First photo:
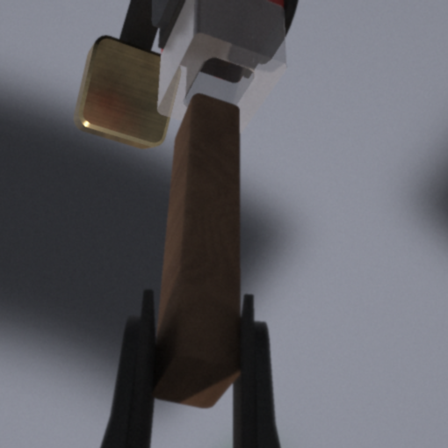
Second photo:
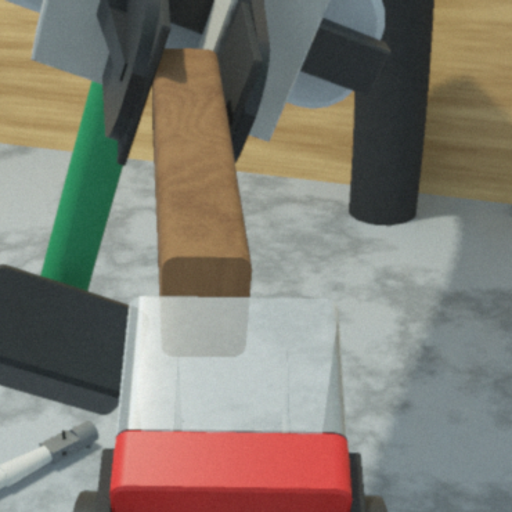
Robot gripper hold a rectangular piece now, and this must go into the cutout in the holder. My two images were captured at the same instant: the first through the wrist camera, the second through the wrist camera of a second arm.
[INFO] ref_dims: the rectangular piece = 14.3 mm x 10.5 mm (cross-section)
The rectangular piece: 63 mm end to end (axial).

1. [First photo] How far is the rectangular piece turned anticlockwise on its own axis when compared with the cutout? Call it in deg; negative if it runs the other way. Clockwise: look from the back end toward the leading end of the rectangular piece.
3
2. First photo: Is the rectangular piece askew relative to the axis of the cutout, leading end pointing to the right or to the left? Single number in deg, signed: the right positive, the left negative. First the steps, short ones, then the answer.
Leading end at [206, 126]
50 mm back along its center line: [197, 317]
If it were straight, that would be at [201, 344]
The difference has a component of 3.5 px to the left
At about 5.81 px/mm, that's 3.5 / 5.81 = 0.6 mm
Its back end leans asin(0.6 / 50) = 1° that way, so its leading end points to the right
=> 1
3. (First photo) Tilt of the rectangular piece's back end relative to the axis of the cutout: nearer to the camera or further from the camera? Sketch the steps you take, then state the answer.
If it were straight, the rectangular piece would be seen about 48° from end-on
It's seen about 37° from end-on
Its back end leans 48 - 37 = 11° nearer to the camera, so its leading end points further from the camera
=> nearer
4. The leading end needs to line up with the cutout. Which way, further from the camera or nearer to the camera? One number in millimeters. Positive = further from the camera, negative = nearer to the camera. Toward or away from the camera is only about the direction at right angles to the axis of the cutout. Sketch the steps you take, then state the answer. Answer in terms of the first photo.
The first photo: leading end at [206, 126], cutout at [219, 90]
The second photo: leading end at [205, 309], cutout at [232, 381]
Let g be the gap along the axis, d the offset away from the first photo's camera, and s the offset to the right in the first photo
s ≈ -2.6 mm
In the first photo it looks 7.2 mm out along the axis: 0.71 g + 0.7 d + 0.01 s = 7.2
In the second photo it looks -3.4 mm across the axis (right is positive): 0.39 d + 0.92 s = -3.4
Solving: g = 12.7 mm, d = -2.6 mm
=> 2.6
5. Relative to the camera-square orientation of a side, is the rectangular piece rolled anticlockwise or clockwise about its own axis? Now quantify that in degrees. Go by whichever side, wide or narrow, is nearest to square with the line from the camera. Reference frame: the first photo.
18 degrees clockwise
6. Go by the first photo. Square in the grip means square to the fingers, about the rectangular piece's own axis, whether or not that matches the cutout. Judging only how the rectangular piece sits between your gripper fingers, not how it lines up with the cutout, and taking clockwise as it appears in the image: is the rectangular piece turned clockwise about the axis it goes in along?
Yes
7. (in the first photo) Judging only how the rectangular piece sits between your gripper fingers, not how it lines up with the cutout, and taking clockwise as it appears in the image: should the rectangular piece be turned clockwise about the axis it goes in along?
No
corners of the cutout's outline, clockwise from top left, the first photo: [208, 56], [258, 73], [228, 119], [182, 105]
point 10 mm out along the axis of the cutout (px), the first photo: [218, 124]
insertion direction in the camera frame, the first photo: [0.02, -0.91, 0.42]
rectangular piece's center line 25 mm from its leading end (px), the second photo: [195, 206]
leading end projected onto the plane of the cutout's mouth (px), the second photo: [202, 388]
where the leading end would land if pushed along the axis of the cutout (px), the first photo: [207, 81]
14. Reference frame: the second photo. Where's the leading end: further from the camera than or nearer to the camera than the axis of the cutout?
further
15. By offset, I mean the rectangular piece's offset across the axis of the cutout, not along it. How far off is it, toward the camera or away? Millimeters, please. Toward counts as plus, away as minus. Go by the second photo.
-1.4 mm
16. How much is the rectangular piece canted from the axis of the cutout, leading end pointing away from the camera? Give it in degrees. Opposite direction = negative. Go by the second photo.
-10
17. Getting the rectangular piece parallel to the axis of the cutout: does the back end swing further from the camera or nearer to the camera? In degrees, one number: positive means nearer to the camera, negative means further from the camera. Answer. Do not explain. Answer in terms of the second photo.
10
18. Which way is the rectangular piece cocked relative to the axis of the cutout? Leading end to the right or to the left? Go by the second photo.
right
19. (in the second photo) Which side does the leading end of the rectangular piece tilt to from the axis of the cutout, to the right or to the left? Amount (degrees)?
5 degrees right
